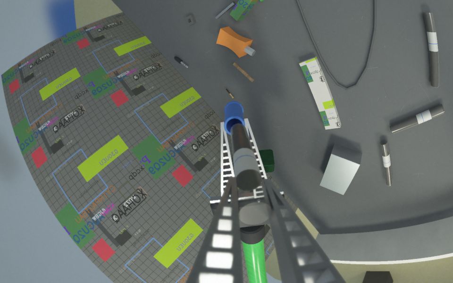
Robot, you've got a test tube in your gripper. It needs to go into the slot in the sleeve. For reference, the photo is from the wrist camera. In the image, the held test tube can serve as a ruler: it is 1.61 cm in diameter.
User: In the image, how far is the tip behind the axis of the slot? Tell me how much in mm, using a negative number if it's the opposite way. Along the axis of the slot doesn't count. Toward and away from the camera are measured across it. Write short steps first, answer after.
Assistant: Tip at (238, 130), slot at (234, 126)
Gap along the axis ≈ 10.6 mm
Pushed straight in, it lands at (238, 126)
Its miss has a component of 0.6 px away from the viewer
Scale that way ≈ 0.88 px/mm
Offset = 0.6 / 0.88 = 0.7 mm
Answer: +0.7
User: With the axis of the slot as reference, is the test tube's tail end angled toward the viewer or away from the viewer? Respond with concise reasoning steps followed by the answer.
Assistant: If it were straight, the test tube would be seen about 24° from end-on
It's seen about 21° from end-on
Its tail end leans 24 - 21 = 3° toward the viewer, so its tip points away from the viewer
Answer: Toward
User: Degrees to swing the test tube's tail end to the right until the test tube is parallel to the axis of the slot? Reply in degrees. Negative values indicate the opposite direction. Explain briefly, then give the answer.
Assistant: Tip at (238, 130)
50 mm back along its center line: (243, 154)
If it were straight, that would be at (240, 157)
The difference has a component of 3.0 px to the right
At about 1.31 px/mm, that's 3.0 / 1.31 = 2.3 mm
Its tail end leans asin(2.3 / 50) = 3° that way, so its tip points to the left
Answer: -3
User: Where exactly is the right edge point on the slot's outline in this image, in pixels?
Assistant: (242, 125)
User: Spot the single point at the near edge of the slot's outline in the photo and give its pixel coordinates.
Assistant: (234, 118)
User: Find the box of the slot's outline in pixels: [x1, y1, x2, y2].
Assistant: [226, 118, 242, 133]
